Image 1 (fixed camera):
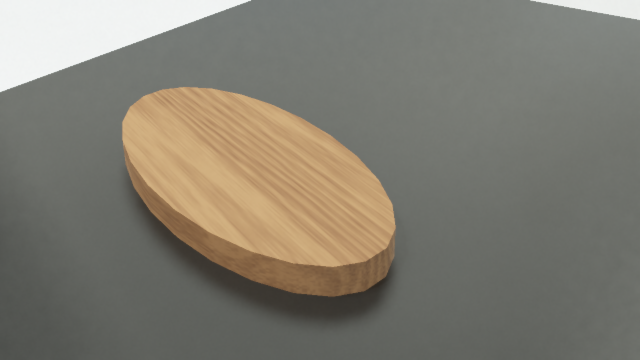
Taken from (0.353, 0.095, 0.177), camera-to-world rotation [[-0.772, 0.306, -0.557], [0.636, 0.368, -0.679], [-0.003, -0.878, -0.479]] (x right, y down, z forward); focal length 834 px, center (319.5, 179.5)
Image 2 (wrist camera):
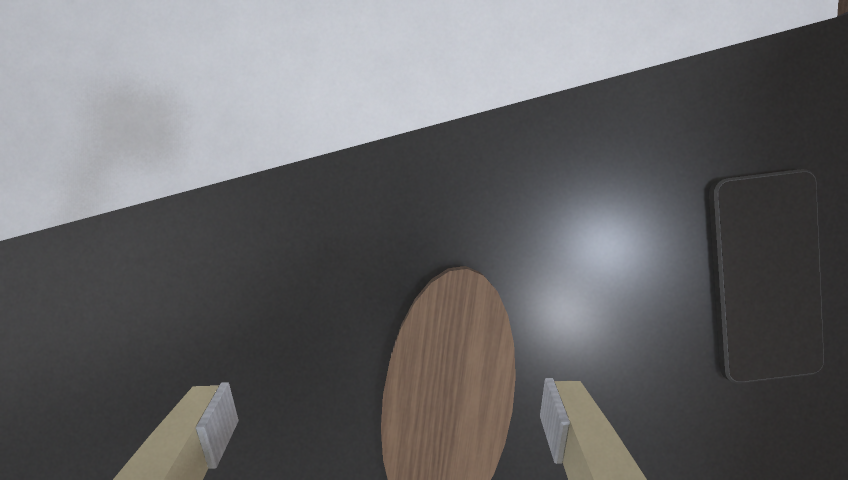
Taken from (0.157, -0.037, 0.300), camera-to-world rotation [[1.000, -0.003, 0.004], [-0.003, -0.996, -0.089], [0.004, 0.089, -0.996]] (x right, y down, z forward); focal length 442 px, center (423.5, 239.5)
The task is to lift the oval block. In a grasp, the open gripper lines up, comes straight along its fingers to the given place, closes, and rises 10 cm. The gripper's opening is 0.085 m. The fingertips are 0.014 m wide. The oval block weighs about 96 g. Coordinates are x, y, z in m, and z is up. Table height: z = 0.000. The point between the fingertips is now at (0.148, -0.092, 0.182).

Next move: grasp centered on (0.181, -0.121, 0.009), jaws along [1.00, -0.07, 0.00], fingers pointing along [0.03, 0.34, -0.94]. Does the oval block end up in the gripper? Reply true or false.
true
